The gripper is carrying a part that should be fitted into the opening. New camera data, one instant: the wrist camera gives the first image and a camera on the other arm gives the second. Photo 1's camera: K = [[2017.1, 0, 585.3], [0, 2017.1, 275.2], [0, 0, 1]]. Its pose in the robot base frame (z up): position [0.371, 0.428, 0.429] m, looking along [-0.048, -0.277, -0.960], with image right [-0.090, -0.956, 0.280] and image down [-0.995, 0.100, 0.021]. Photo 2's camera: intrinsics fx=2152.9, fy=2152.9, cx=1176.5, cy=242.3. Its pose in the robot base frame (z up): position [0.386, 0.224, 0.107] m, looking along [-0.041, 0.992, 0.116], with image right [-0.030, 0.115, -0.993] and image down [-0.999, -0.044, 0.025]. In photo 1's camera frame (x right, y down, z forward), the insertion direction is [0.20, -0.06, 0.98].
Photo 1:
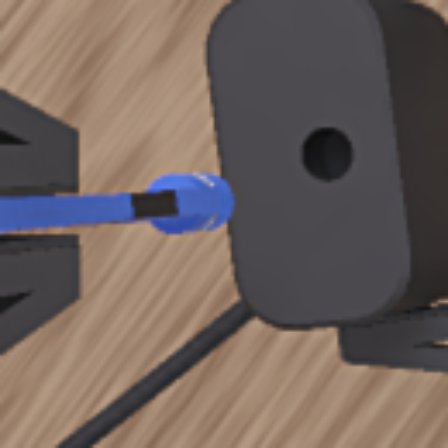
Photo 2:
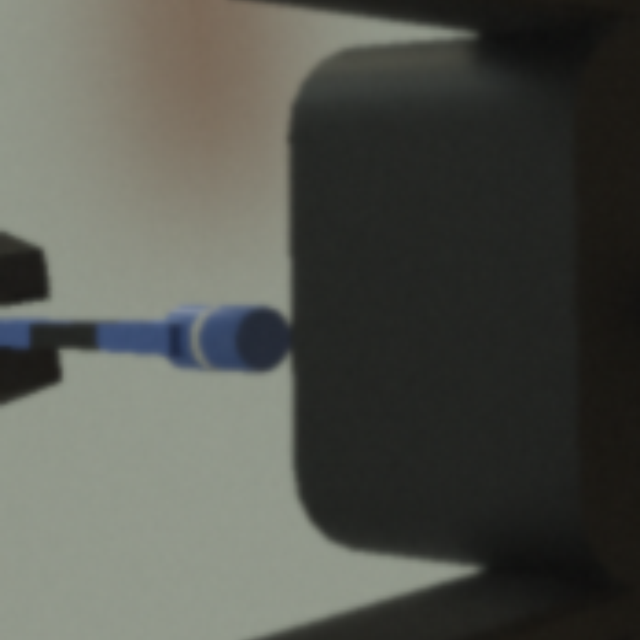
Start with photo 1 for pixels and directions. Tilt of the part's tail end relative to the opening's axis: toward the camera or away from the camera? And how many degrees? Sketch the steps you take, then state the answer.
If it were straight, the part would be seen about 22° from end-on
It's seen about 19° from end-on
Its tail end leans 22 - 19 = 3° toward the camera, so its tip points away from the camera
Answer: toward, 3°

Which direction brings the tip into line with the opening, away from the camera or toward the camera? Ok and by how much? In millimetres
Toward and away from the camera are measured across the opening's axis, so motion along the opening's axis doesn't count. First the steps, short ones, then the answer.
Photo 1: tip at (207, 202), opening at (327, 154)
Photo 2: tip at (264, 339), opening at (377, 298)
Let g be the gap along the axis, d the offset away from photo 1's camera, and s the offset downward in photo 1
s ≈ 4.7 mm
In photo 1 it looks 12.8 mm out along the axis: 0.33 g + 0.95 d - 0.03 s = 12.8
In photo 2 it looks 9.4 mm out along the axis: 0.57 g - 0.81 d - 0.11 s = 9.4
Solving: g = 24.6 mm, d = 5.1 mm
Answer: toward, 5.1 mm
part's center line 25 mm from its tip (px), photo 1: (121, 208)
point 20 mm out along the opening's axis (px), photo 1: (266, 155)
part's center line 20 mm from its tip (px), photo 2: (129, 335)
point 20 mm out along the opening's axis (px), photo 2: (236, 294)
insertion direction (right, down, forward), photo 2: [0.82, 0.00, -0.57]
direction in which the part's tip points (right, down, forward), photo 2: [0.86, 0.00, -0.51]
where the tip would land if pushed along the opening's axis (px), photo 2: (436, 346)
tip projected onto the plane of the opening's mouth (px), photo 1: (287, 195)

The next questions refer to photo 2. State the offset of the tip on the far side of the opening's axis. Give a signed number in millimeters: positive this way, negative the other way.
5.9

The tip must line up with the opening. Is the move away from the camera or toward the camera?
toward
